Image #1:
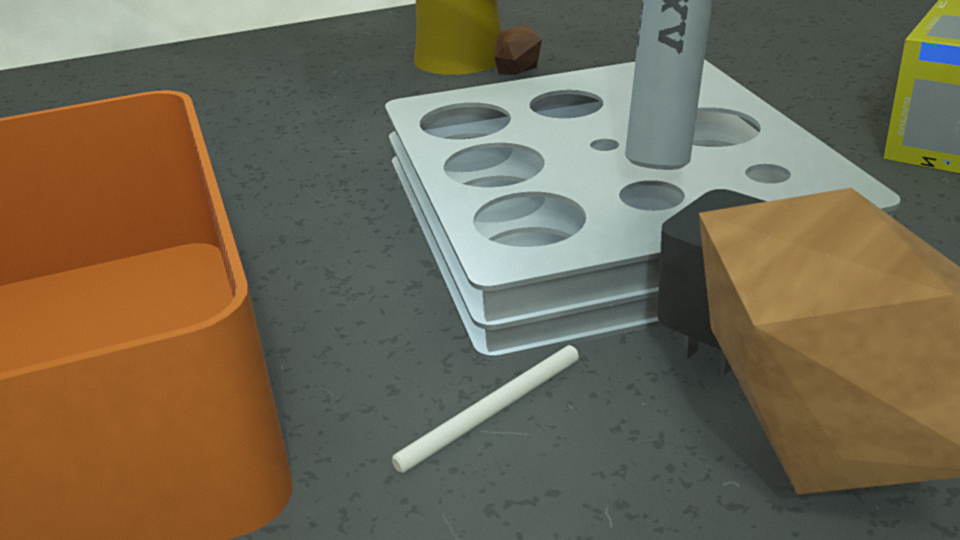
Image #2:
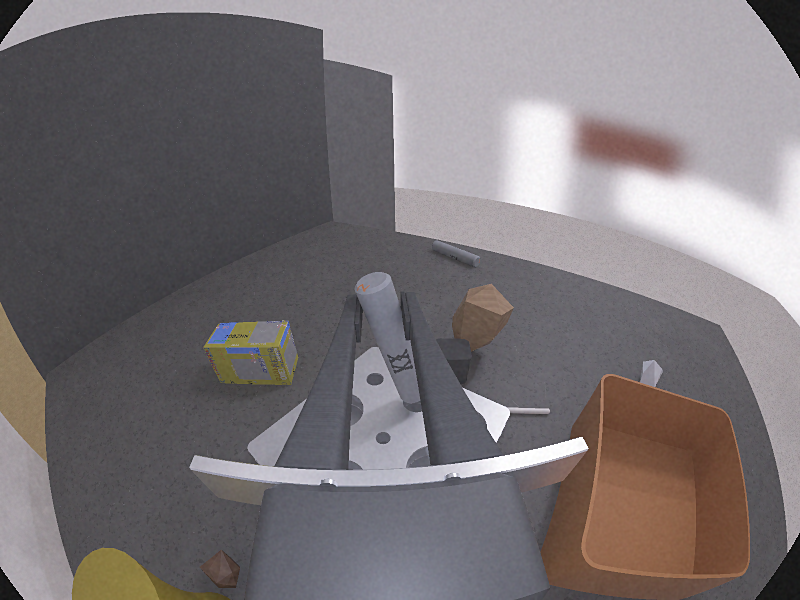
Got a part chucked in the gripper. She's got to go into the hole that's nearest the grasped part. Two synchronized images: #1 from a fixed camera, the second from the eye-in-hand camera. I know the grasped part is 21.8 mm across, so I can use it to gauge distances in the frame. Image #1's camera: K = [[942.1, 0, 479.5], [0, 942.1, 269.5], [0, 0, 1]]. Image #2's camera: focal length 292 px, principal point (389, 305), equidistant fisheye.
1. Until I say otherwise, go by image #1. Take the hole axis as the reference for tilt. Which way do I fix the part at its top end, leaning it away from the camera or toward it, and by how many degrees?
Toward the camera, 14°
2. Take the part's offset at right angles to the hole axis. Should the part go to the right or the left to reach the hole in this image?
The left
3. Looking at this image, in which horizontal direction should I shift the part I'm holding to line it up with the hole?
To the left.
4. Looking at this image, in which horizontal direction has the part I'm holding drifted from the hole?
To the right.
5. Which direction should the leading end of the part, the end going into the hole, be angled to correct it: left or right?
right
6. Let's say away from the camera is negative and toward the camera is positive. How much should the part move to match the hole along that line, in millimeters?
+2.4 mm
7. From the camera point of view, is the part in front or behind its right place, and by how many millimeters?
Behind, 2.4 mm
